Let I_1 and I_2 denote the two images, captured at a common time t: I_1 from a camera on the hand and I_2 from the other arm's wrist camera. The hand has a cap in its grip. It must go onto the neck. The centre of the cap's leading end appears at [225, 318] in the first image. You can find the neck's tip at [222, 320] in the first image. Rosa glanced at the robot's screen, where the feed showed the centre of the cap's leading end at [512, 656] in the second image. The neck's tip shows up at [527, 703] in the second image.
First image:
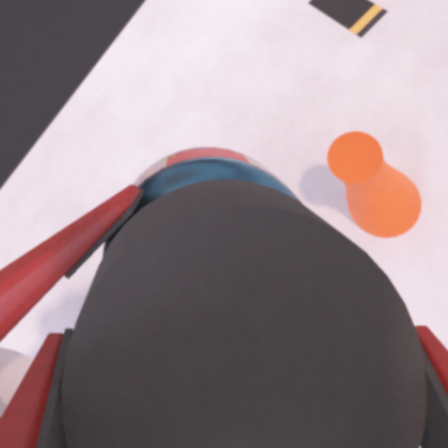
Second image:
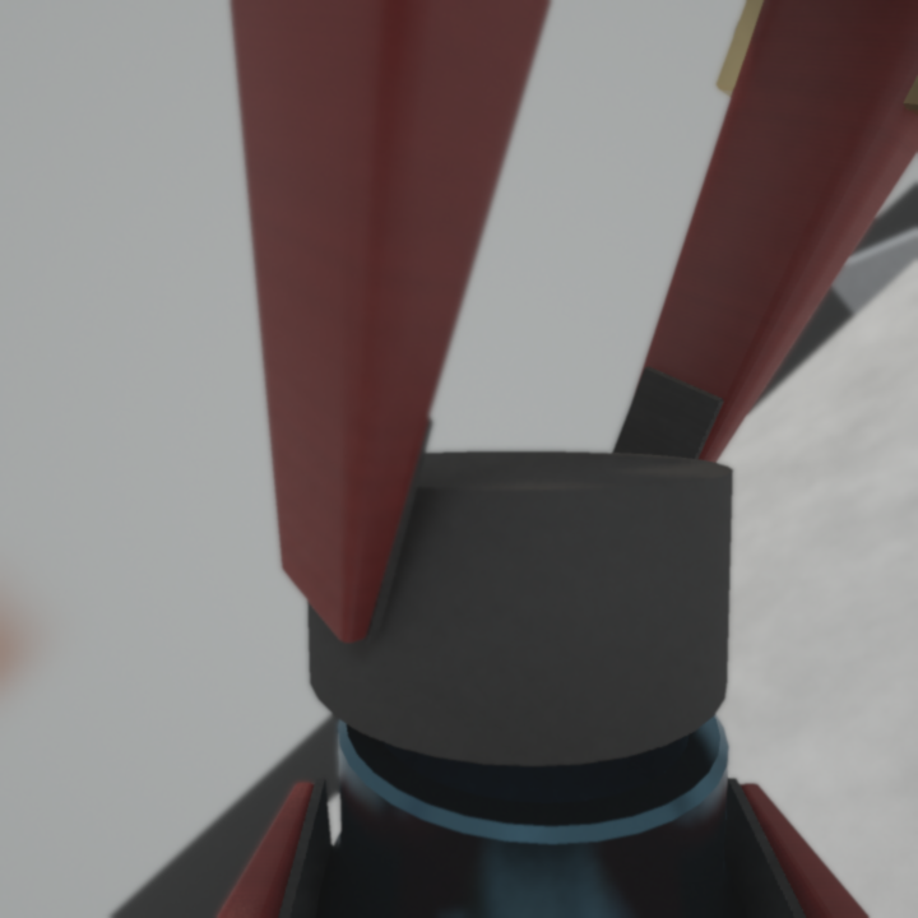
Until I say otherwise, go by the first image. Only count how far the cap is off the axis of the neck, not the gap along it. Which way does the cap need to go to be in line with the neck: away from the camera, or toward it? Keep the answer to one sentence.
It needs to go away from the camera.
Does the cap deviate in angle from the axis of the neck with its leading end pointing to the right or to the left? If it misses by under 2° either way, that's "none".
none
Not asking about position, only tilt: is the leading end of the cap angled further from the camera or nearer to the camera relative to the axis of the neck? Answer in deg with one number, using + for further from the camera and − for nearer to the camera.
1
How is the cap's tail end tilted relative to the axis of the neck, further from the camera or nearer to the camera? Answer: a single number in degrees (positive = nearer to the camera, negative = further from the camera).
1
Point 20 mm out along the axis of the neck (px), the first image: [232, 369]
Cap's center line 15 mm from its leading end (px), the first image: [235, 352]
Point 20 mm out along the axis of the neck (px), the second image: [528, 563]
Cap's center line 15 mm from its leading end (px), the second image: [512, 552]
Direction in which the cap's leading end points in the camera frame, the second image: [0.01, 1.00, 0.08]
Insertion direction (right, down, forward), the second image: [0.00, 0.99, 0.11]
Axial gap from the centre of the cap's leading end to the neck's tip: 5.9 mm
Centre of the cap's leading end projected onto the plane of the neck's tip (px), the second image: [512, 695]
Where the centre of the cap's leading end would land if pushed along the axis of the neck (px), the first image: [223, 306]
